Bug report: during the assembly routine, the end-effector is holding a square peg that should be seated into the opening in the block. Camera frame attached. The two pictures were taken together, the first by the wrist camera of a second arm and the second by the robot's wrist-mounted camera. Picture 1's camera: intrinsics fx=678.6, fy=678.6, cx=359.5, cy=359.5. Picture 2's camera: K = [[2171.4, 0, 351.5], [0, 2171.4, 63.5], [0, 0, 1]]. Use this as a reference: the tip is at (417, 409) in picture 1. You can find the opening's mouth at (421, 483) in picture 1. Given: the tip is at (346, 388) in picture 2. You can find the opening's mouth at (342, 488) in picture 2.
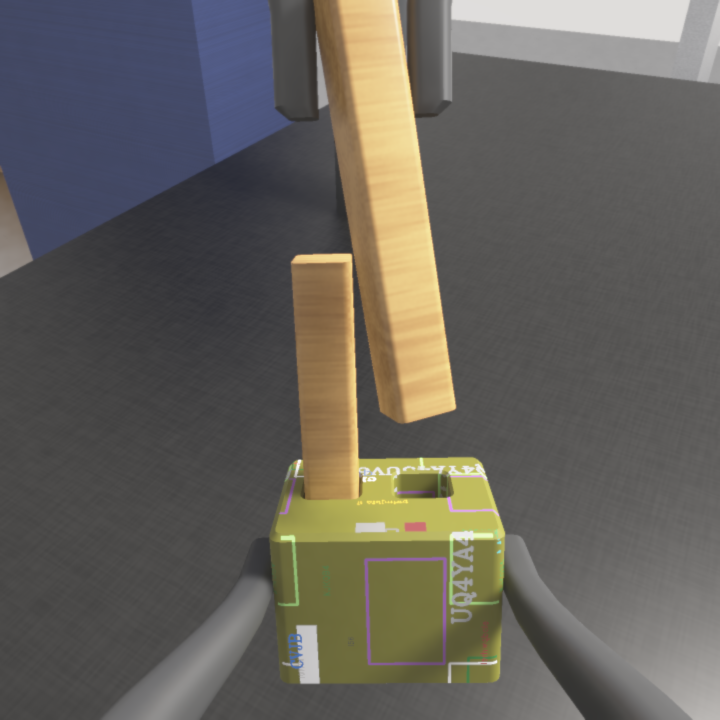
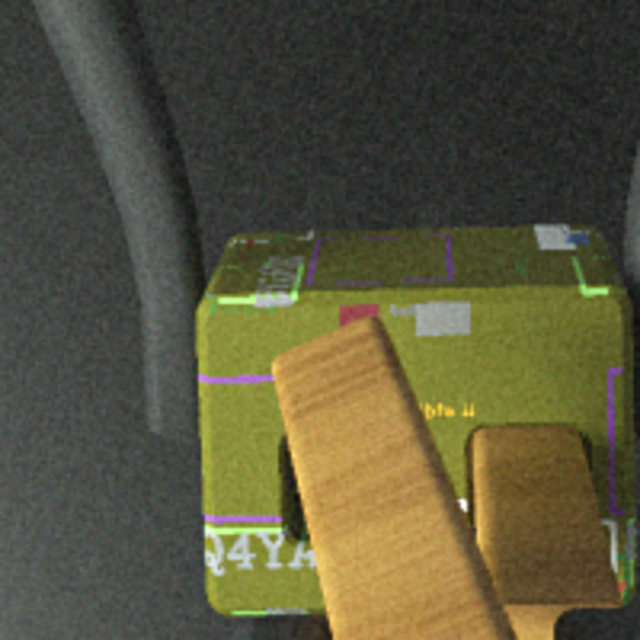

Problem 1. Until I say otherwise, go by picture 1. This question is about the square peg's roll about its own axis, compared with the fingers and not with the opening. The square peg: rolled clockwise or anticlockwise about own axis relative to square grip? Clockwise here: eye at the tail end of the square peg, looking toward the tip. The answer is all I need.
anticlockwise

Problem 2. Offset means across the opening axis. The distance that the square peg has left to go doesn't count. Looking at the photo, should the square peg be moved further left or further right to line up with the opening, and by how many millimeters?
Further right, 1 mm

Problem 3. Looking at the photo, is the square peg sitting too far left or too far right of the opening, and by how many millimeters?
Too far left, 1 mm

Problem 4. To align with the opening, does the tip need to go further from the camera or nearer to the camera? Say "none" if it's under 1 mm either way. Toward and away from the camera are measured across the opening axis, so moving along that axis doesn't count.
further

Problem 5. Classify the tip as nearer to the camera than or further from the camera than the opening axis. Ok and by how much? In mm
19 mm nearer

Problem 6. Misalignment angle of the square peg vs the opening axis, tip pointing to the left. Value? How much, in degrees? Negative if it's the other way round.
-8

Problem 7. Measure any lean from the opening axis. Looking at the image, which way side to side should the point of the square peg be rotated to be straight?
Left

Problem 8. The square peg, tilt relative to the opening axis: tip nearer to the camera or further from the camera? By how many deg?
4° nearer

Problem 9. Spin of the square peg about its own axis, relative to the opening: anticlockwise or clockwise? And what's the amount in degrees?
21° anticlockwise
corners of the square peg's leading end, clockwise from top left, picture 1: (378, 410), (431, 395), (458, 408), (400, 424)
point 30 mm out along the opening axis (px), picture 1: (421, 361)
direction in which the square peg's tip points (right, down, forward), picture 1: [0.17, 0.96, 0.22]
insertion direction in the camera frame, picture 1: [0.03, 0.96, 0.29]
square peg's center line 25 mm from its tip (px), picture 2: (376, 479)
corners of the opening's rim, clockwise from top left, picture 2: (283, 433), (398, 431), (401, 542), (287, 544)
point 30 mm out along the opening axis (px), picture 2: (331, 581)
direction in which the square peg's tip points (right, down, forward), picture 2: [-0.11, -0.18, 0.98]
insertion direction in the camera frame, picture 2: [0.03, -0.12, 0.99]
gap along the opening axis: 26 mm
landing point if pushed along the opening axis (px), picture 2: (354, 327)
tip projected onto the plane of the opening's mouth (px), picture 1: (417, 524)
